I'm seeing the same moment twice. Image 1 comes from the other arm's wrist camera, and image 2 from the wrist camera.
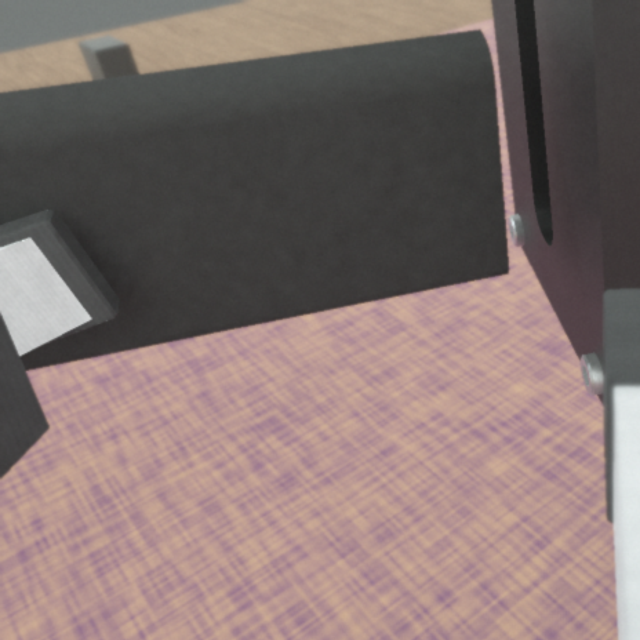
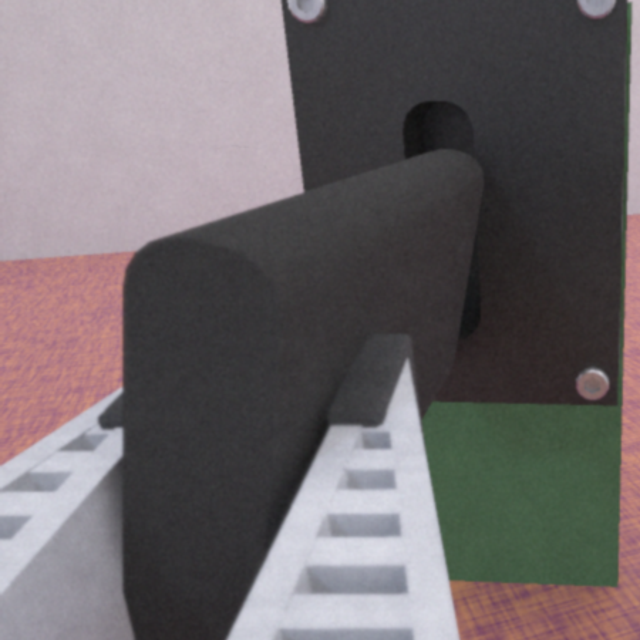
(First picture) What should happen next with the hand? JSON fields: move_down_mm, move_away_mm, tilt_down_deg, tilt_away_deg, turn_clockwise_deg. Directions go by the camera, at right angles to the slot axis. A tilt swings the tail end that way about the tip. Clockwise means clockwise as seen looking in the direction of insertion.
{"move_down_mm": -7.0, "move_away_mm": -2.7, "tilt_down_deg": 0, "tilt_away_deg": 0, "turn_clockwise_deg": -12}

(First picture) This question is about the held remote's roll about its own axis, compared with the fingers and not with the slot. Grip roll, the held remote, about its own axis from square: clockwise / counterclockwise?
clockwise
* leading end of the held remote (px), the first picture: (495, 163)
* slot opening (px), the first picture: (533, 115)
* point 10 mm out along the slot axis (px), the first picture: (476, 124)
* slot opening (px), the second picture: (443, 226)
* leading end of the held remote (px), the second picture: (437, 270)
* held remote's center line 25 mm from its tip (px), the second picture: (404, 304)
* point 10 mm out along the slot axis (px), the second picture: (432, 235)
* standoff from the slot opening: 7.7 mm
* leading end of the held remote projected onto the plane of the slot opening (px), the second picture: (445, 262)
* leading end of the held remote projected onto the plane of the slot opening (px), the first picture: (537, 156)
